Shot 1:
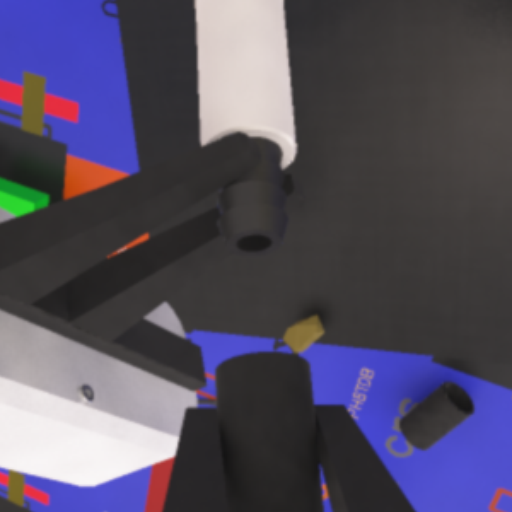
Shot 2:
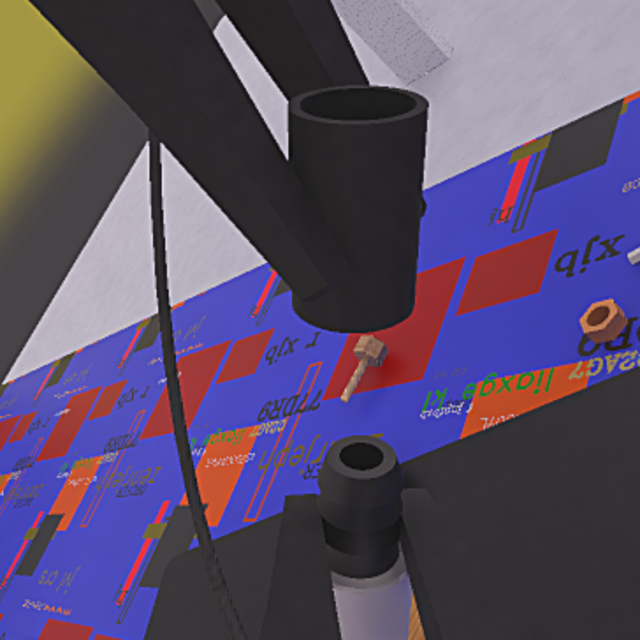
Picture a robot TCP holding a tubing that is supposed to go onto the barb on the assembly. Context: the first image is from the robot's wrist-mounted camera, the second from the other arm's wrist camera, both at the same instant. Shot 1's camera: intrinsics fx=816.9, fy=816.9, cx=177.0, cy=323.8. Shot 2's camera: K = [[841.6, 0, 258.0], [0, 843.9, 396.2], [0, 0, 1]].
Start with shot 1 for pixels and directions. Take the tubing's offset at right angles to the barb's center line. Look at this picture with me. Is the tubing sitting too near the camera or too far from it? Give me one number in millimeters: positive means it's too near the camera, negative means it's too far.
+2.2 mm
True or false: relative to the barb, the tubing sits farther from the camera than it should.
False
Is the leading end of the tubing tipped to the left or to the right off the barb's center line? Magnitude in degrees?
left, 1°
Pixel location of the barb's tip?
(254, 243)
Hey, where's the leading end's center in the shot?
(262, 368)
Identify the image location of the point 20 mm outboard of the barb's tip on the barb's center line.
(259, 336)
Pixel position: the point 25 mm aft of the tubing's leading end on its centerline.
(272, 505)
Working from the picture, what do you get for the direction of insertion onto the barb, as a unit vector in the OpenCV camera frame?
[-0.02, -0.92, 0.39]
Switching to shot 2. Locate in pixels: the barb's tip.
(361, 456)
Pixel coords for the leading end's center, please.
(352, 304)
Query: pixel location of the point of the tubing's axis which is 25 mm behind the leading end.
(356, 128)
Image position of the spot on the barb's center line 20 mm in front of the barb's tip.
(365, 349)
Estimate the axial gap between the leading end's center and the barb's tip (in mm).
27.0 mm
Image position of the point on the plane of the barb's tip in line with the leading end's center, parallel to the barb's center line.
(349, 452)
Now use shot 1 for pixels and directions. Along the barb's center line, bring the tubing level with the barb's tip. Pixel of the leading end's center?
(254, 238)
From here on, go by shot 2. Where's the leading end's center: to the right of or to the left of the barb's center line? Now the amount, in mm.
left, 2.0 mm
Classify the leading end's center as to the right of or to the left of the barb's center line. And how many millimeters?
left, 2.0 mm
